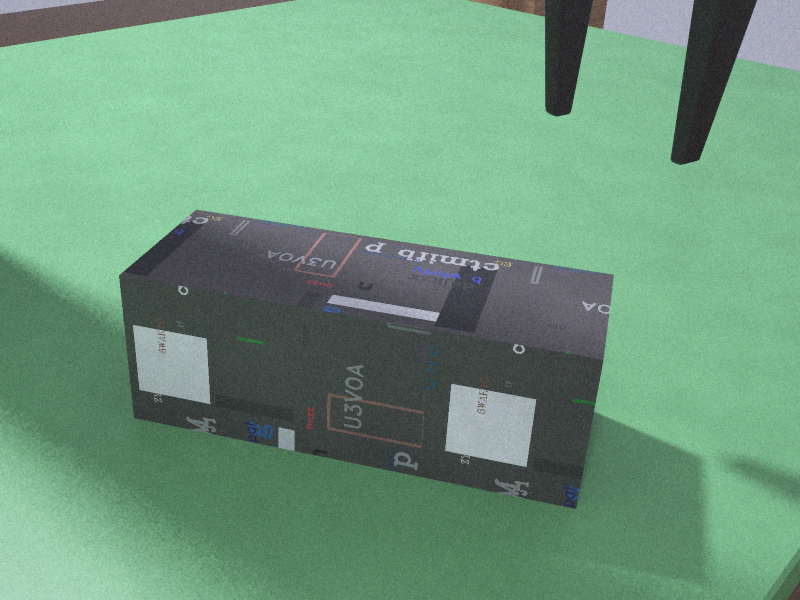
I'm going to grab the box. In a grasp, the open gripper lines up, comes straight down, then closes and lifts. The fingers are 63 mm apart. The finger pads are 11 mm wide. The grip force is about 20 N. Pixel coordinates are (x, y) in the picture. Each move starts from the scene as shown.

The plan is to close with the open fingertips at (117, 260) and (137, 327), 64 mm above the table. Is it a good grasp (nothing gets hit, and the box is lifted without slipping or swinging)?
No.

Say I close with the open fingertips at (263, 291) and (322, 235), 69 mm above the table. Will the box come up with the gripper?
No
